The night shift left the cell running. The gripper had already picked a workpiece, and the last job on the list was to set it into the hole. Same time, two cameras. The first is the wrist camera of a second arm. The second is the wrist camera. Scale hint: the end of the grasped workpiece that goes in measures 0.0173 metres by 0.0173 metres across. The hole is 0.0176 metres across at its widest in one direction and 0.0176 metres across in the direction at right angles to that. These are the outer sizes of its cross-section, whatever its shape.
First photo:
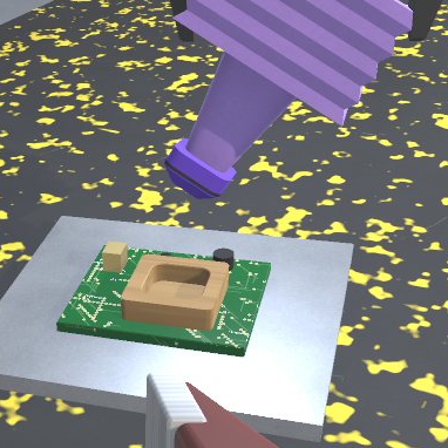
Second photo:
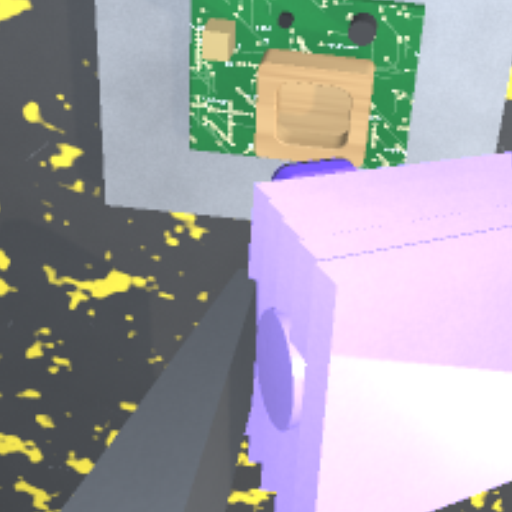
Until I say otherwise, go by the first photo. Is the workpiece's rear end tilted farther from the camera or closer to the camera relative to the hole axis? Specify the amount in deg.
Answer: Farther, 6.9°
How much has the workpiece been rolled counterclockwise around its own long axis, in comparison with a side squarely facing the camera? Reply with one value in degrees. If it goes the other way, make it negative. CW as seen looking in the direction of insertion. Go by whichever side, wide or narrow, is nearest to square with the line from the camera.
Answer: -3.1
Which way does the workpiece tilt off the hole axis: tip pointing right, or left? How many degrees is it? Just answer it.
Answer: Left, 31.3°
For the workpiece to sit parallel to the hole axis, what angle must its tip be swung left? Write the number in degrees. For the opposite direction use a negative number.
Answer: -31.3
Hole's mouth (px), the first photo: [176, 280]
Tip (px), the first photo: [187, 187]
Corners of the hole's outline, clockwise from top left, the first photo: [154, 262], [212, 268], [199, 300], [138, 292]
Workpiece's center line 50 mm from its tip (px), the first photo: [296, 18]
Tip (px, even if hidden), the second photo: [304, 192]
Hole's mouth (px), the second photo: [312, 116]
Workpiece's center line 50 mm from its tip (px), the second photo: [418, 325]
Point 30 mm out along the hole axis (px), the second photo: [289, 195]
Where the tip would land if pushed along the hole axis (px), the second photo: [324, 114]
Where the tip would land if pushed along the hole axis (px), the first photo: [186, 280]
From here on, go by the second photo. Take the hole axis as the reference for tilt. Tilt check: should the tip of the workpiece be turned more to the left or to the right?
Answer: right
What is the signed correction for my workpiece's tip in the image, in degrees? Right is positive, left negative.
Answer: 26.3°
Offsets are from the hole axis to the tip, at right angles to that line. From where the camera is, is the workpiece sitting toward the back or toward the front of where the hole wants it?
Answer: front
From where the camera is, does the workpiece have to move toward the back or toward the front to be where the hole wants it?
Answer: back
